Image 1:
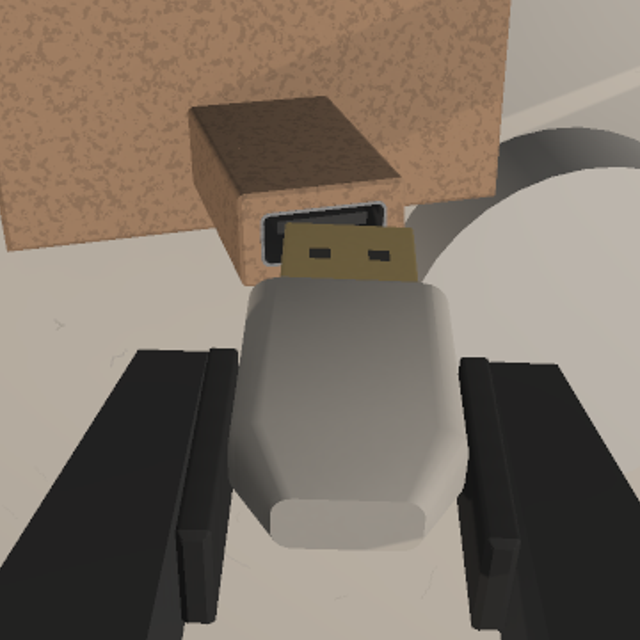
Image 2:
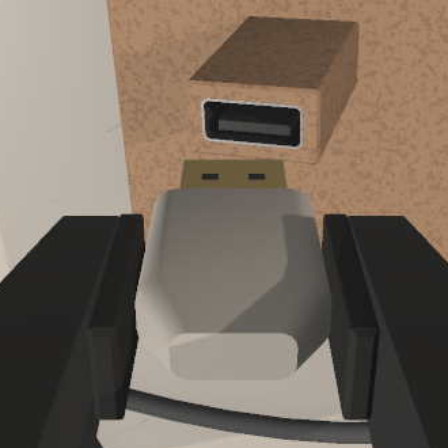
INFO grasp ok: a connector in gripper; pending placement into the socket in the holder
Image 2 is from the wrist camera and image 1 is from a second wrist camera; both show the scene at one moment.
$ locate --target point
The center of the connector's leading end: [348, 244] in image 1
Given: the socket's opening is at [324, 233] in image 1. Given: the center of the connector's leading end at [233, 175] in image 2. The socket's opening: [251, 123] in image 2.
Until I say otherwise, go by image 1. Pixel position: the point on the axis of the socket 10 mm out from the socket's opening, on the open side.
[353, 275]
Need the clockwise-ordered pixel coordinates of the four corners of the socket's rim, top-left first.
[263, 217], [383, 203], [382, 249], [265, 264]
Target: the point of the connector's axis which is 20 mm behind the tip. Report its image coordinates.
[348, 369]
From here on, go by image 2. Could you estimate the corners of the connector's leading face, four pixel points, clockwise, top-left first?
[183, 158], [283, 158], [282, 192], [184, 192]
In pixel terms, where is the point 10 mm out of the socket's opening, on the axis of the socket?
[228, 157]
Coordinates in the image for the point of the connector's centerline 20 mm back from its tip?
[233, 253]
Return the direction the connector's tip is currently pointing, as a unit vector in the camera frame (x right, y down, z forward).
[0.00, -0.47, 0.88]
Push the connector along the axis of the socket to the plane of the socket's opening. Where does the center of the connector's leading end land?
[253, 144]
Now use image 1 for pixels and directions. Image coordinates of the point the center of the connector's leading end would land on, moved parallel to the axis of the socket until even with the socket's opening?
[322, 207]
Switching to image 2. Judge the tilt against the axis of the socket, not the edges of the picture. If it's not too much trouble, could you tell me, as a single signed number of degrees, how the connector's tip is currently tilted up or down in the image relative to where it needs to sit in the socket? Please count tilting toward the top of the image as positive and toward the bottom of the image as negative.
-5°
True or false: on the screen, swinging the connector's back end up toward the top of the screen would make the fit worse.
True
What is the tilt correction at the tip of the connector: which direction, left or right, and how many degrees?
Right, 17°
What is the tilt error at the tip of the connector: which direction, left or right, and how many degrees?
Left, 17°
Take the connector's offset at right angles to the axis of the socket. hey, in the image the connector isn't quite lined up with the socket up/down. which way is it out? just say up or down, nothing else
down
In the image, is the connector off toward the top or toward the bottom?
Bottom
